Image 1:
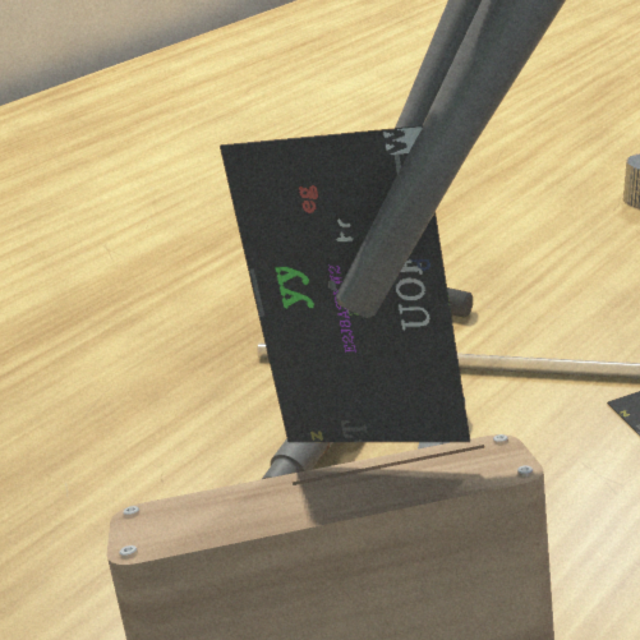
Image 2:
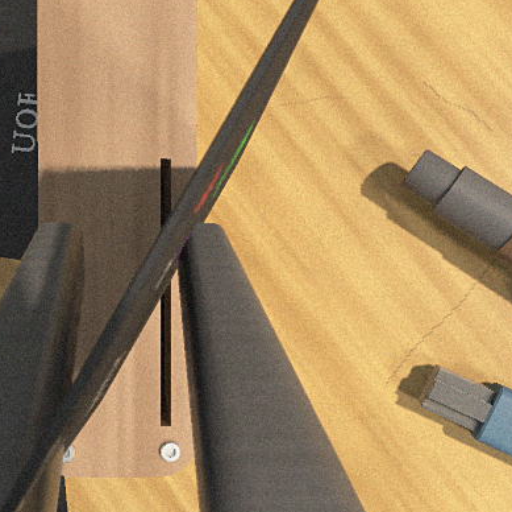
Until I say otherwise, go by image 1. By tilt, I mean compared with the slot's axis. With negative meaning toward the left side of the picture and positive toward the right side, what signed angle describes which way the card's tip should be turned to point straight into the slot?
-3°
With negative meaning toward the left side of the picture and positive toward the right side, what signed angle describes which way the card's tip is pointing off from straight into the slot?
+3°
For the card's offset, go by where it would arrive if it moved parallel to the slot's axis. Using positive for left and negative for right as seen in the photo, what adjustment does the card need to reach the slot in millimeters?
-3.0 mm
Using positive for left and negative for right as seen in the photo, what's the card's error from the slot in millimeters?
+3.0 mm
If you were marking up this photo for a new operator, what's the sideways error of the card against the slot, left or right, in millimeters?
Left, 3.0 mm
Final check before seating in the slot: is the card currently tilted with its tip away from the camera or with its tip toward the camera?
It is tilted with its tip 3° away from the camera.
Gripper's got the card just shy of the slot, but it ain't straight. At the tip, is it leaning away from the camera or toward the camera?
Away
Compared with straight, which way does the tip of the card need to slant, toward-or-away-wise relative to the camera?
Toward the camera
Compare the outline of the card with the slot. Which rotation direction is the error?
Clockwise
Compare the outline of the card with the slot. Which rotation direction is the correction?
Counterclockwise
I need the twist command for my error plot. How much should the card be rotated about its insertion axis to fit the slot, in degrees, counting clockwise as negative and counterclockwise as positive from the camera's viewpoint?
30°
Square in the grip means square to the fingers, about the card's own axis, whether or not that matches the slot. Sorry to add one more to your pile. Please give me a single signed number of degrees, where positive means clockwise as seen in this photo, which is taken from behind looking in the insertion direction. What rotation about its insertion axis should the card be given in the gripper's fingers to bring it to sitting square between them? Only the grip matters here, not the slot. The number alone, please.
-30
